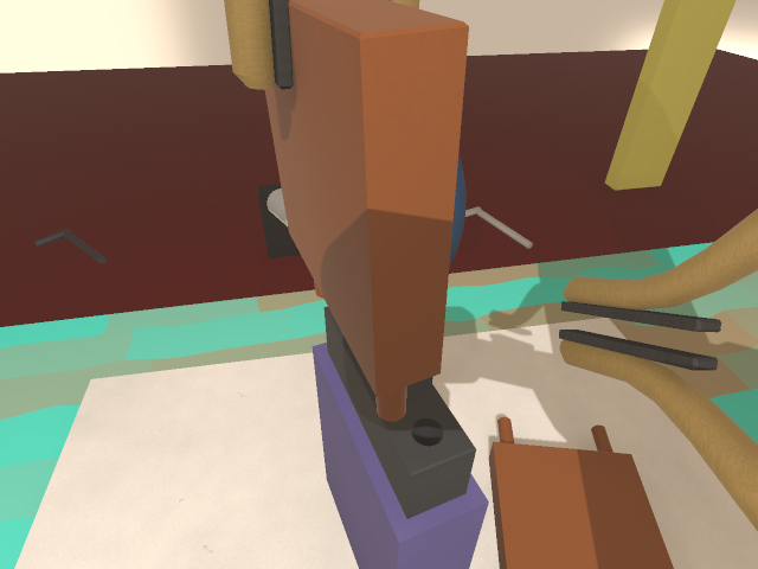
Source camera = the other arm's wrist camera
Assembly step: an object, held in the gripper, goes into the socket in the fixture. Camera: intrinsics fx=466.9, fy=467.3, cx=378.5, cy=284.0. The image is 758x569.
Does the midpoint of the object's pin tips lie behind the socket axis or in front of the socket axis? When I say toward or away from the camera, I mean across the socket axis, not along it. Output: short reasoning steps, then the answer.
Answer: Bottom at (354, 343), socket at (388, 366)
Gap along the axis ≈ 9.6 mm
Pushed straight in, it lands at (355, 372)
Its miss has a component of 6.5 px toward the viewer
Scale that way ≈ 3.14 px/mm
Offset = 6.5 / 3.14 = 2.1 mm
=> In front

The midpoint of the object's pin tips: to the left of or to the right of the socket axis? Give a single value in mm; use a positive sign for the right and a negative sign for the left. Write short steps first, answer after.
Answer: Bottom at (354, 343), socket at (388, 366)
Gap along the axis ≈ 9.6 mm
Pushed straight in, it lands at (355, 372)
Its miss has a component of 32.7 px to the left
Scale that way ≈ 4.17 px/mm
Offset = 32.7 / 4.17 = 7.8 mm
=> -7.8

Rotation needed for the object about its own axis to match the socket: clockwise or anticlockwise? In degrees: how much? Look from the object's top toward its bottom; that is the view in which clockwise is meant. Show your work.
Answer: Across its bottom, its midline runs from (343, 347) to (366, 340)
Matched to the socket, that would run from (343, 347) to (366, 340)
So it's rolled about 0°
=> 0°

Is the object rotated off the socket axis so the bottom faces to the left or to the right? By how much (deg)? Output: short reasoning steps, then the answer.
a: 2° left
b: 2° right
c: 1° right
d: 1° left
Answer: Bottom at (354, 343)
50 mm back along its center line: (336, 121)
If it were straight, that would be at (347, 120)
The difference has a component of 11.2 px to the left
At about 6.25 px/mm, that's 11.2 / 6.25 = 1.8 mm
Its top leans asin(1.8 / 50) = 2° that way, so its bottom points to the right
=> b

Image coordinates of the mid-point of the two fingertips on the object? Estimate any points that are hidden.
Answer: (328, 82)

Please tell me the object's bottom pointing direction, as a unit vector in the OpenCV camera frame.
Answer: [0.03, 0.79, 0.62]
